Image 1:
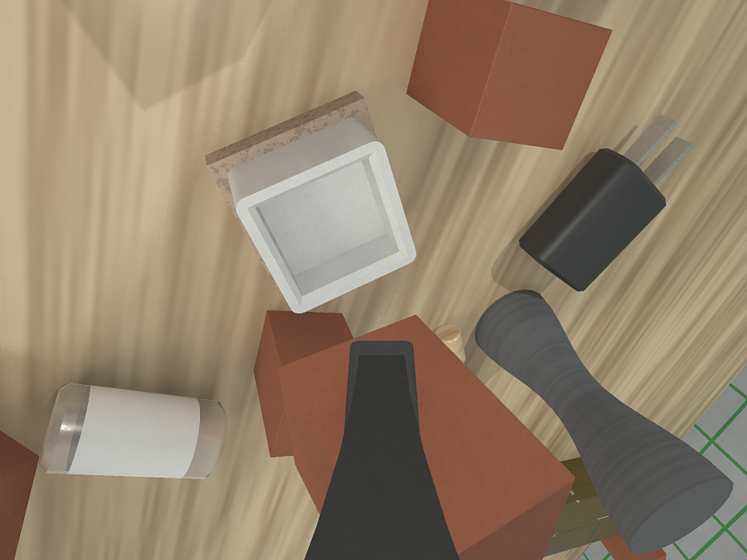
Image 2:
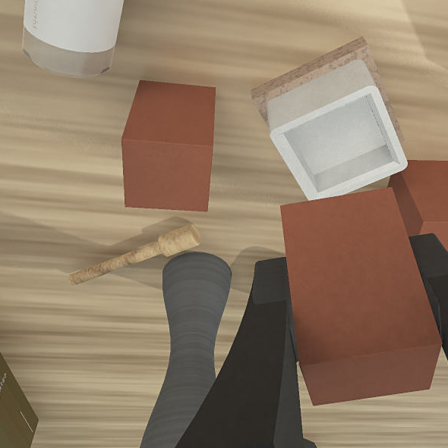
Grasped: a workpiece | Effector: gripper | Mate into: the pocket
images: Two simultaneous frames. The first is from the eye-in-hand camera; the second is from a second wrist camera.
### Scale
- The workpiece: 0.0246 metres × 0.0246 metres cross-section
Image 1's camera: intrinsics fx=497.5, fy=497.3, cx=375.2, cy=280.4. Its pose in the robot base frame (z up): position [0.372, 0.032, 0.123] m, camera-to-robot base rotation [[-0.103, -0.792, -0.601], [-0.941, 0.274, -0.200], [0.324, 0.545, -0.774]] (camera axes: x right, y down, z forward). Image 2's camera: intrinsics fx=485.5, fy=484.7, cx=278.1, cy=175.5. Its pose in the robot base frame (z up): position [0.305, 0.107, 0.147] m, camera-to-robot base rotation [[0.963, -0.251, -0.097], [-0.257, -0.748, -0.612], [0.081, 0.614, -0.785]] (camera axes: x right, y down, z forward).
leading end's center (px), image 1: [353, 390]
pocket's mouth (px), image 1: [334, 234]
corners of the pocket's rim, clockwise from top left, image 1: [256, 210], [370, 160], [401, 254], [303, 299]
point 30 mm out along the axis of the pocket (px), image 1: [376, 310]
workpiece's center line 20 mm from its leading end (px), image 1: [416, 482]
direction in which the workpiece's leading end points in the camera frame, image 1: [-0.49, -0.51, 0.70]
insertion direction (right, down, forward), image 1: [-0.32, -0.54, 0.77]
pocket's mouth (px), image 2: [341, 150]
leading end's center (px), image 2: [338, 227]
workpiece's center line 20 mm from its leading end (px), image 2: [355, 305]
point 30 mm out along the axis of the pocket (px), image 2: [362, 215]
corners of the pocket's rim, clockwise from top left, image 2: [283, 136], [367, 98], [395, 163], [318, 195]
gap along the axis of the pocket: 40.9 mm
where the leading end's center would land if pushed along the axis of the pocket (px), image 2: [314, 133]
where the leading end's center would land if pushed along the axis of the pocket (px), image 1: [303, 267]
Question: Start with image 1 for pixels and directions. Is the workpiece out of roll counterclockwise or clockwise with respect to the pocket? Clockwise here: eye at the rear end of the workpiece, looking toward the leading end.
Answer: clockwise
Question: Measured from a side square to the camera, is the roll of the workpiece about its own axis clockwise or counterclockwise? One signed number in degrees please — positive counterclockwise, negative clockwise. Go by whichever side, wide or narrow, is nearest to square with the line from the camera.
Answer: -20
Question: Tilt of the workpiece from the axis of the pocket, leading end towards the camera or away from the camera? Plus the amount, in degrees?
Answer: 4° towards
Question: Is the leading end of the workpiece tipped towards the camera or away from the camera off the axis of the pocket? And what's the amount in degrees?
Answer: 4° towards
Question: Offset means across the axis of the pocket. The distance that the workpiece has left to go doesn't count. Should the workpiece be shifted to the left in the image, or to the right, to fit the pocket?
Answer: It should be shifted to the right.
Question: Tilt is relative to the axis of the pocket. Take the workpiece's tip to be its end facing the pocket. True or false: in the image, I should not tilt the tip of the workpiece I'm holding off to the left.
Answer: True
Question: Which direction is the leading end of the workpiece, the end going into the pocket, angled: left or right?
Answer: left
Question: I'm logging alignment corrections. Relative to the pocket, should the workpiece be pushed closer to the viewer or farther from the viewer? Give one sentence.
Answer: It should be pushed closer to the viewer.
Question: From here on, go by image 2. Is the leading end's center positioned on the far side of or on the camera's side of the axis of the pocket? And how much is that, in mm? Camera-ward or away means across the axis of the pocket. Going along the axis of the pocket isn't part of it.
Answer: 9.1 mm to the camera's side
